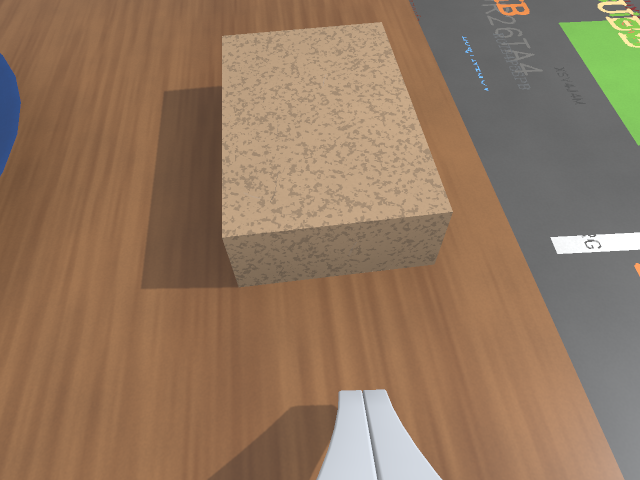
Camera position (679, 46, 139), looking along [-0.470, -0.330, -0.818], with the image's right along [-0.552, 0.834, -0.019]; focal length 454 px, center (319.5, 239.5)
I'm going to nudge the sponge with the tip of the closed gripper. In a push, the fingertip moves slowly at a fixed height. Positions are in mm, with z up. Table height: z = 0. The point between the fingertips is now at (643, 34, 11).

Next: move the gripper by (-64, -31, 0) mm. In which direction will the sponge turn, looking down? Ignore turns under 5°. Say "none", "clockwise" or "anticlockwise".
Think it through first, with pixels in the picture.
The push goes from (362, 395) to (377, 200).
In the picture, it goes mostly up.
The center of mass is at (318, 139). Projected to the push's height, it's at (318, 147).
The push's line passes right of the center of mass.
Pushing up, right of the center of mass, turns it counterclockwise.
Answer: anticlockwise
